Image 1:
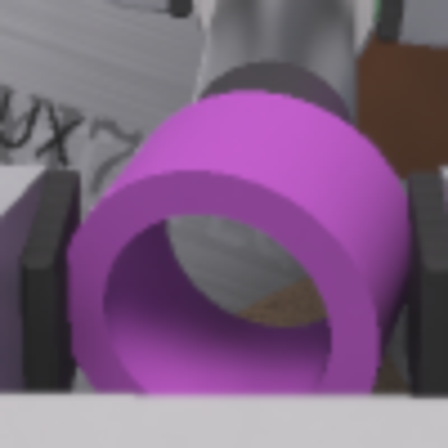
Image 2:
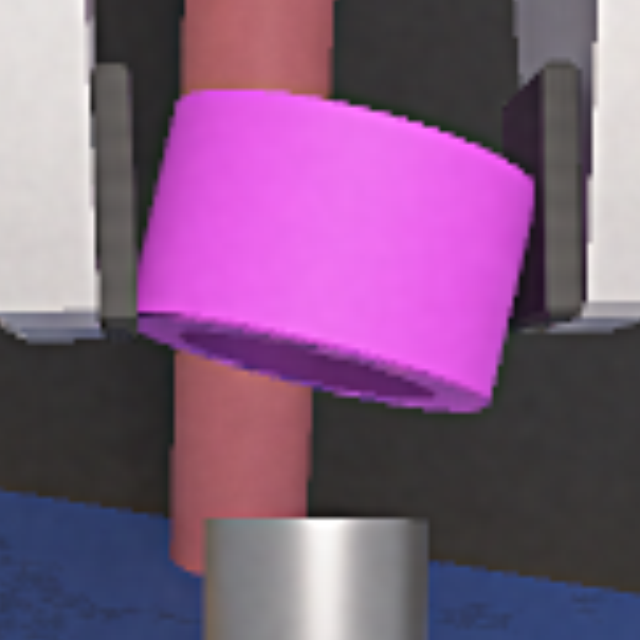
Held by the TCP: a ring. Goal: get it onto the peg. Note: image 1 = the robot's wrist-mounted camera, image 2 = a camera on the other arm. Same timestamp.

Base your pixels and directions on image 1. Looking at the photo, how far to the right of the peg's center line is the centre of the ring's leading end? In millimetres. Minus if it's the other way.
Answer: 0.6
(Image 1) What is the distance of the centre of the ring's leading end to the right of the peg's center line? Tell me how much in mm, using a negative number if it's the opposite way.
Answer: 0.6
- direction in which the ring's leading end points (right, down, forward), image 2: [-0.23, 0.97, 0.00]
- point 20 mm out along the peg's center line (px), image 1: (255, 267)
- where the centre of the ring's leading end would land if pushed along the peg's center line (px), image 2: (306, 522)
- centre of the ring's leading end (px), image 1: (268, 230)
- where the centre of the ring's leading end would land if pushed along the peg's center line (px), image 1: (274, 171)
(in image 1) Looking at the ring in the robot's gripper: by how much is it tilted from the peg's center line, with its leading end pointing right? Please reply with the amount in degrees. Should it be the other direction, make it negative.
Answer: 13
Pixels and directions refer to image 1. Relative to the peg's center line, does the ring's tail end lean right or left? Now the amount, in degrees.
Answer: left, 13°
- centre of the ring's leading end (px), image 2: (307, 366)
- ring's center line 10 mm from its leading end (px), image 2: (344, 207)
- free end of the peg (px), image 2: (316, 520)
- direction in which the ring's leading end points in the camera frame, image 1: [0.27, -0.28, 0.92]
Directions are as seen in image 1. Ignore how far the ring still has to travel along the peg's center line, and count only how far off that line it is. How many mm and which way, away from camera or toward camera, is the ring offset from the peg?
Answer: 2.8 mm away from the camera.
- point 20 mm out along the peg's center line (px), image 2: (318, 185)
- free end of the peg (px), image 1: (270, 138)
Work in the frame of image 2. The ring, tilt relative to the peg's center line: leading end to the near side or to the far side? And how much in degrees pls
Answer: near side, 1°
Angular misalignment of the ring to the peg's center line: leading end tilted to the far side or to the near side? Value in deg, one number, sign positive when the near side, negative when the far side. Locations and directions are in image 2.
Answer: 1
